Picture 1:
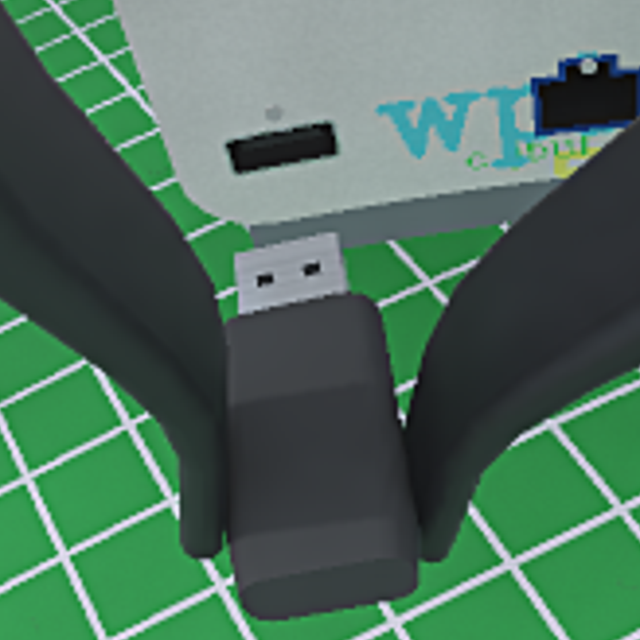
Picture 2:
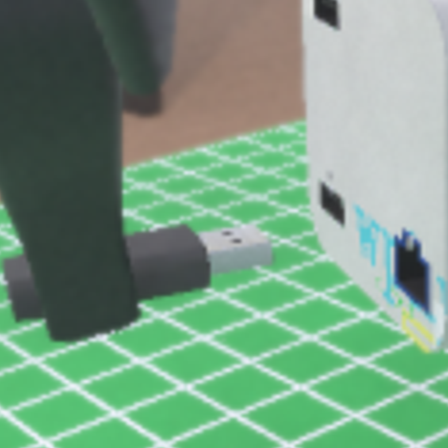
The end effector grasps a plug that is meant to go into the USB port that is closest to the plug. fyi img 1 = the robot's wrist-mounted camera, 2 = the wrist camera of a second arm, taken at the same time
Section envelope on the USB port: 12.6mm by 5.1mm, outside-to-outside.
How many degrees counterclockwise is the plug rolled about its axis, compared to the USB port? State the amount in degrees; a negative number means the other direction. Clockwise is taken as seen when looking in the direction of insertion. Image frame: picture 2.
3
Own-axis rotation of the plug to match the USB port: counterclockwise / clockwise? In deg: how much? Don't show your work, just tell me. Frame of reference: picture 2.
clockwise, 3°
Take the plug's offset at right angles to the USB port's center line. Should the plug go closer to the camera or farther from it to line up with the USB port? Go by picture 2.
Closer
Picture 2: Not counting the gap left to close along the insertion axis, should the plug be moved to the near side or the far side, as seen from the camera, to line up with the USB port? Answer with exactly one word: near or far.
near
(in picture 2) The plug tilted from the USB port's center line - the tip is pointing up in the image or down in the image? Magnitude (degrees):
up, 1°
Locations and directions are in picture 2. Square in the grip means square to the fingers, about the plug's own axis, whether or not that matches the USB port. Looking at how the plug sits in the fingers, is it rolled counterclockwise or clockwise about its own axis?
counterclockwise
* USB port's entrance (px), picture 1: (282, 147)
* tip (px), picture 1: (289, 254)
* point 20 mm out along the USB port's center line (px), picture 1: (299, 253)
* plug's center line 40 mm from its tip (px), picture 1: (322, 535)
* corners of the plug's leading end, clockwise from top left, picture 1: (233, 253), (336, 229), (344, 257), (243, 279)
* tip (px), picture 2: (263, 243)
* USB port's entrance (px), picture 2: (331, 203)
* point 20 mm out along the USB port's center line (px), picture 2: (224, 219)
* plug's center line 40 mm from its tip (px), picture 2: (43, 283)
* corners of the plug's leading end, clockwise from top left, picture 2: (253, 222), (272, 240), (274, 264), (255, 245)
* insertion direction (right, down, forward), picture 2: [0.92, -0.17, 0.34]
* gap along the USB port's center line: 13 mm
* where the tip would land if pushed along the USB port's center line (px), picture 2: (329, 233)
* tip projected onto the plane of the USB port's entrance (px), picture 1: (279, 189)
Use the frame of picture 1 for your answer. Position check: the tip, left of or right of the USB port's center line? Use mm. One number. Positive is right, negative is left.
-1
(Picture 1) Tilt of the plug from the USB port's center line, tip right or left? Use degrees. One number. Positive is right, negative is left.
0
